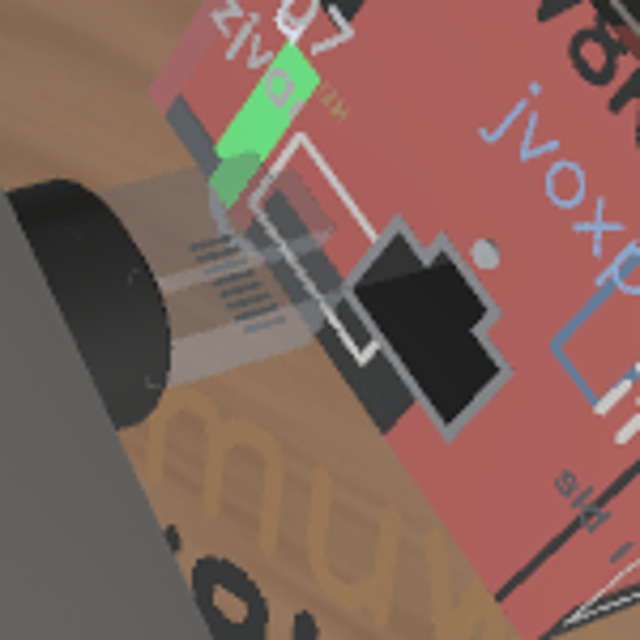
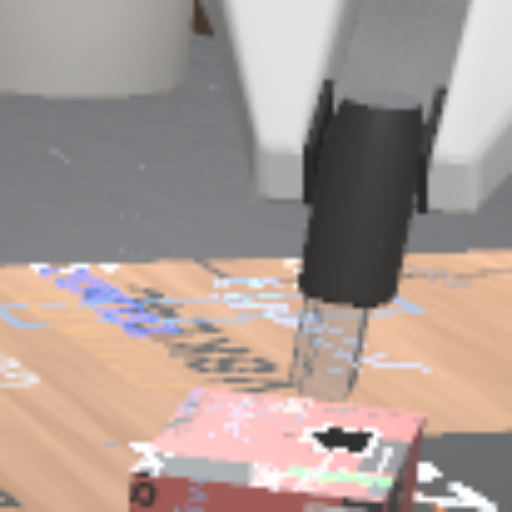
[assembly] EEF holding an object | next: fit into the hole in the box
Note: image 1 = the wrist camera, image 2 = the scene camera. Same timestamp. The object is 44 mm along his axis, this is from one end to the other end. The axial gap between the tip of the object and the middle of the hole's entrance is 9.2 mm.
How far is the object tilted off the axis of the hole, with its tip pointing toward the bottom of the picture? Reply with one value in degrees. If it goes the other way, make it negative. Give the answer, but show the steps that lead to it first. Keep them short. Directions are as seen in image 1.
Tip at (283, 246)
10 mm back along its center line: (161, 281)
If it were straight, that would be at (166, 277)
The difference has a component of 3.1 px toward the bottom of the picture
At about 15.6 px/mm, that's 3.1 / 15.6 = 0.2 mm
Its rear end leans asin(0.2 / 10) = 1° that way, so its tip points toward the top of the picture
Answer: -1

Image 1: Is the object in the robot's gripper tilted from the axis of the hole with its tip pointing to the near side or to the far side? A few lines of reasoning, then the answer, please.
If it were straight, the object would be seen about 49° from end-on
It's seen about 53° from end-on
Its rear end leans 53 - 49 = 4° to the far side, so its tip points to the near side
Answer: near side

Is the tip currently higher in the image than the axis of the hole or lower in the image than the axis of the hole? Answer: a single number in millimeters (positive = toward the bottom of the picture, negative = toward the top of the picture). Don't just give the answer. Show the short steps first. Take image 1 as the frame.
Tip at (283, 246), hole at (423, 328)
Gap along the axis ≈ 9.2 mm
Pushed straight in, it lands at (385, 220)
Its miss has a component of 114.1 px toward the top of the picture
Scale that way ≈ 14.8 px/mm
Offset = 114.1 / 14.8 = 7.7 mm
Answer: -7.7
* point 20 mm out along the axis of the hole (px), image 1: (196, 394)
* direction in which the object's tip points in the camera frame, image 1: [0.88, -0.23, 0.42]
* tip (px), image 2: (327, 390)
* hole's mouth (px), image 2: (347, 440)
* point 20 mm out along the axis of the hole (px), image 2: (362, 310)
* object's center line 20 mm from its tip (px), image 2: (352, 259)
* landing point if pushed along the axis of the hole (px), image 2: (320, 450)

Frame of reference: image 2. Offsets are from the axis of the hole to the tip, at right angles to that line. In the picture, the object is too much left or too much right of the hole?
Too much left

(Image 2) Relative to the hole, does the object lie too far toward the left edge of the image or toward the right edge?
It lies too far toward the left edge.
